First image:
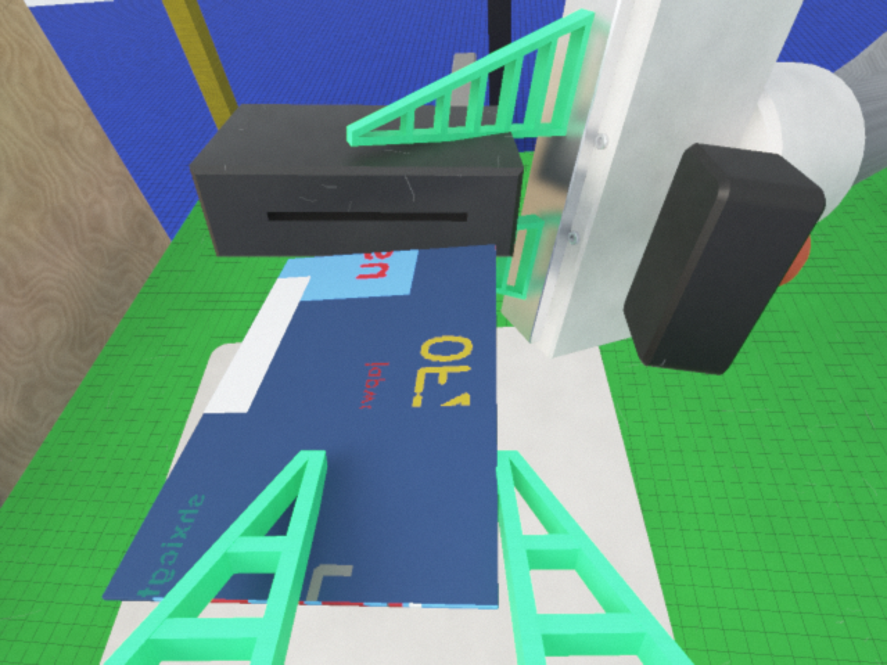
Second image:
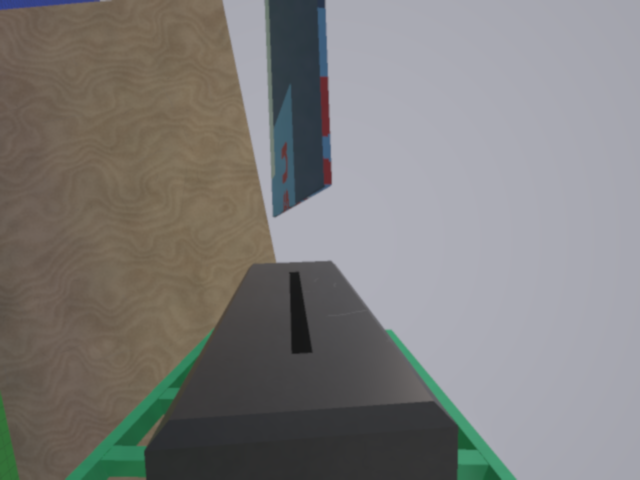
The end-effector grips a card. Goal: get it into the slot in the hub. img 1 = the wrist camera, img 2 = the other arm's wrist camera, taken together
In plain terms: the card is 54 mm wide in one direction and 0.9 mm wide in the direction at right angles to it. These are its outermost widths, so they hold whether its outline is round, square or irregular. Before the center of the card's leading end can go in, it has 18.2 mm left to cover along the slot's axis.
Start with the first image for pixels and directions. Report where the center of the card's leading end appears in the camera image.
(389, 253)
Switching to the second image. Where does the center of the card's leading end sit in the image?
(290, 208)
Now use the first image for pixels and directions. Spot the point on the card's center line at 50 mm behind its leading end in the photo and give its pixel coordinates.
(348, 398)
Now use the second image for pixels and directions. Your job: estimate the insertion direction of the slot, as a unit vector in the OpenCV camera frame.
[0.03, 0.99, 0.11]
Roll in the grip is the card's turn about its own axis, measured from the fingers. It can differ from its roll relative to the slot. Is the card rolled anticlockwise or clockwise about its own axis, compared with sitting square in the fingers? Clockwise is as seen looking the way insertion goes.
anticlockwise
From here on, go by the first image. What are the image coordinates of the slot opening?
(368, 216)
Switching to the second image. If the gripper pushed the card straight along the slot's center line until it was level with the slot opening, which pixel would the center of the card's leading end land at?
(294, 307)
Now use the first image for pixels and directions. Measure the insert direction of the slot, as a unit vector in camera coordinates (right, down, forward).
[-0.03, -0.65, 0.76]
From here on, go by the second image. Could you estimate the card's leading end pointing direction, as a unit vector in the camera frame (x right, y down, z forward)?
[0.04, 1.00, 0.00]
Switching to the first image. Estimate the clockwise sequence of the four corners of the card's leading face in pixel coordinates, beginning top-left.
(293, 258), (490, 244), (490, 247), (294, 261)
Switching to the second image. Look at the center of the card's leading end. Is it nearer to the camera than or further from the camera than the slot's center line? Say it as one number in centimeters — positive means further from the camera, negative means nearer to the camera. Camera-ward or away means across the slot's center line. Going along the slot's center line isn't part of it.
-0.69
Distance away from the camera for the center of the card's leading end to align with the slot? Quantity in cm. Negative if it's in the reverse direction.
0.69
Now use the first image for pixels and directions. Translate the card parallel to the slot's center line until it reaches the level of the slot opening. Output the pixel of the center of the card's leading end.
(392, 218)
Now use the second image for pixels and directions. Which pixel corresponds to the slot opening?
(296, 297)
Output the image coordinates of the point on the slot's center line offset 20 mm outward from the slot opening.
(293, 198)
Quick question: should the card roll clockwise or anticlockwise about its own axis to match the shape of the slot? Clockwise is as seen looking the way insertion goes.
clockwise
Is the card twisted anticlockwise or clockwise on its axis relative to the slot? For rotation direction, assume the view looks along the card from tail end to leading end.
anticlockwise
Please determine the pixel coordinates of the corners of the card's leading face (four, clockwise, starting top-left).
(273, 217), (321, 188), (329, 188), (276, 217)
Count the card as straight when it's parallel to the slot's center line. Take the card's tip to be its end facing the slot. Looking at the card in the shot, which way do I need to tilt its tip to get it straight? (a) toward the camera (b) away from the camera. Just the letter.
b
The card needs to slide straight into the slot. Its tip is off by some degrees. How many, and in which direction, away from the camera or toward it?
6 degrees, toward the camera.
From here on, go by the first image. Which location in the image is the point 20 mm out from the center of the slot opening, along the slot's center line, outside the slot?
(361, 254)
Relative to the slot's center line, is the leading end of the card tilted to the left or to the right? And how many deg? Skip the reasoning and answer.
right, 6°
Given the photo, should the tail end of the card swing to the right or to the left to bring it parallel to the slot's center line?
right
